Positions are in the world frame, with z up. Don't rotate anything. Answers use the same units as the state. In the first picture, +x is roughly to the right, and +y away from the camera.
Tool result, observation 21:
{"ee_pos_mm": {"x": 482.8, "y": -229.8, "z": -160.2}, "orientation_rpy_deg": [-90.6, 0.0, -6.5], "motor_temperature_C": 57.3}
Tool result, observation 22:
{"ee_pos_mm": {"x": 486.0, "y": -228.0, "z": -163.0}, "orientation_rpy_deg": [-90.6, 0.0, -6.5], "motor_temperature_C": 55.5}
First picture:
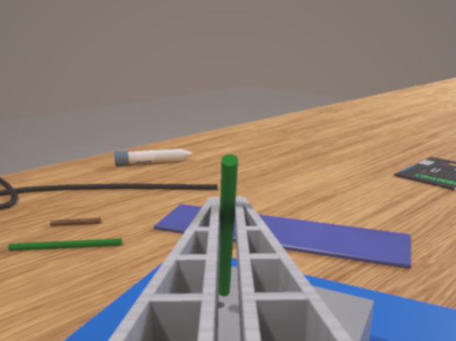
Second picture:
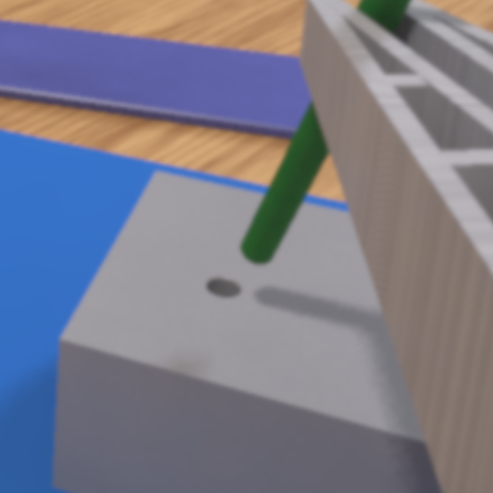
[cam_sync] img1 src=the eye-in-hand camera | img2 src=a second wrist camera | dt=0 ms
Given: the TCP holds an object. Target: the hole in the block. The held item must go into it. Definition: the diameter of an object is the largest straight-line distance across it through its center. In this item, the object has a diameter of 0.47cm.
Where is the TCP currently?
{"x": 486.0, "y": -228.0, "z": -163.0}

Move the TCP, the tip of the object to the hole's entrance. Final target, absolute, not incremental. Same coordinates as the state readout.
{"x": 484.2, "y": -222.3, "z": -172.7}

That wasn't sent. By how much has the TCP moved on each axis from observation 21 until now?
{"x": 3.2, "y": 1.8, "z": -2.8}
